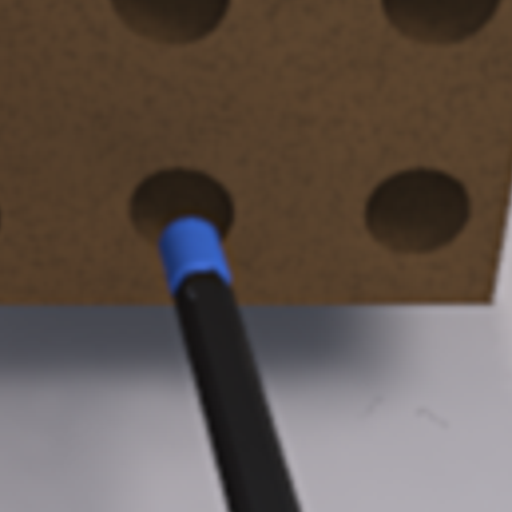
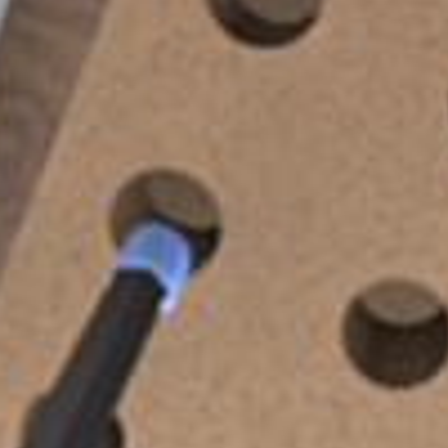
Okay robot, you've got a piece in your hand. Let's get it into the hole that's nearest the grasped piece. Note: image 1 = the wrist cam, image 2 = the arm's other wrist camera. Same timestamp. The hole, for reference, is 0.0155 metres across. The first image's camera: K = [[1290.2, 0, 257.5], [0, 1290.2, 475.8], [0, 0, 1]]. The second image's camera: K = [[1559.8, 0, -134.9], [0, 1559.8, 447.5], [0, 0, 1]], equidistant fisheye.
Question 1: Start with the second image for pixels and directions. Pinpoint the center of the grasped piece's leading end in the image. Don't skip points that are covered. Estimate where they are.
(159, 250)
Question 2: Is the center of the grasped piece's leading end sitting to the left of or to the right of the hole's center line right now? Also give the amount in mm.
Right, 1 mm
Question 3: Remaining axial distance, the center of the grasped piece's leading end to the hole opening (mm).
8 mm
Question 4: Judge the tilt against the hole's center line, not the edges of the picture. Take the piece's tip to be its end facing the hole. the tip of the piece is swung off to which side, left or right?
right
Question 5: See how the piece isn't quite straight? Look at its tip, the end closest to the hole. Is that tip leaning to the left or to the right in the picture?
Right
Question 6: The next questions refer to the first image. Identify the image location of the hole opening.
(181, 212)
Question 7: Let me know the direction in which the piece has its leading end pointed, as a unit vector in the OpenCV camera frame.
[-0.21, -0.72, 0.67]
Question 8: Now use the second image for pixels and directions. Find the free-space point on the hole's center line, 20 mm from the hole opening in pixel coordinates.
(137, 265)
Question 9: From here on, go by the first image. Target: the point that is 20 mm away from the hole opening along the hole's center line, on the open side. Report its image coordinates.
(176, 303)
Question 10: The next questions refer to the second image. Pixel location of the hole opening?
(164, 225)
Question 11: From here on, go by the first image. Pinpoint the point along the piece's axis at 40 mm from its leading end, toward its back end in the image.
(243, 438)
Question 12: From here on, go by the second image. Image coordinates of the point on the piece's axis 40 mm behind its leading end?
(75, 416)
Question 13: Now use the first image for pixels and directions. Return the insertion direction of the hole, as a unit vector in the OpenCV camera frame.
[0.00, -0.75, 0.66]
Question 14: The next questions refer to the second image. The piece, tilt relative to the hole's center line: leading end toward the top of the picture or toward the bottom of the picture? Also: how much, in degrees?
Up, 12°
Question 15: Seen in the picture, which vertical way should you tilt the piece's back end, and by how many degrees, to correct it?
Up, 12°
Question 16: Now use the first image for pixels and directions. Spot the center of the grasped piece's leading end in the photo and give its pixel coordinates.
(187, 239)
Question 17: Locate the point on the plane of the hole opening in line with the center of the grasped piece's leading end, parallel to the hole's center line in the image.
(189, 206)
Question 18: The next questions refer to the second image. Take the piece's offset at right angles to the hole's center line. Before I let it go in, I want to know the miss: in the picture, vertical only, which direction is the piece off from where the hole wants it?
Down
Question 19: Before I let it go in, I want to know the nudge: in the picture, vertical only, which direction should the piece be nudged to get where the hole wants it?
Up
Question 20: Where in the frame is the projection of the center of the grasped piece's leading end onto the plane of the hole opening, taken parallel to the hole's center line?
(168, 235)
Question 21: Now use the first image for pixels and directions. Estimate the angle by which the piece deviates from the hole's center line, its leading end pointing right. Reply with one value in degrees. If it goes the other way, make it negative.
-12
